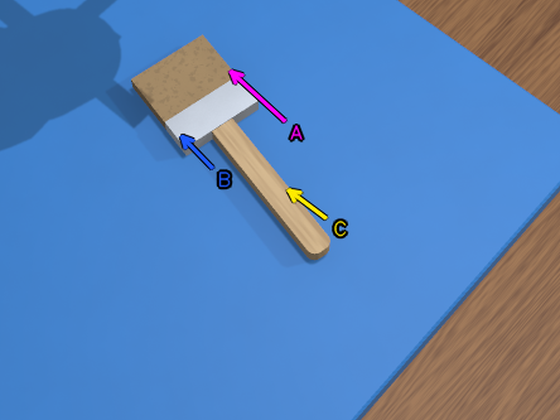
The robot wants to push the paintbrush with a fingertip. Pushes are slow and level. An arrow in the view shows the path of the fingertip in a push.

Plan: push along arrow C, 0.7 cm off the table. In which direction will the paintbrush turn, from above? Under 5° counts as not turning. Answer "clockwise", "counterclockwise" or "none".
none
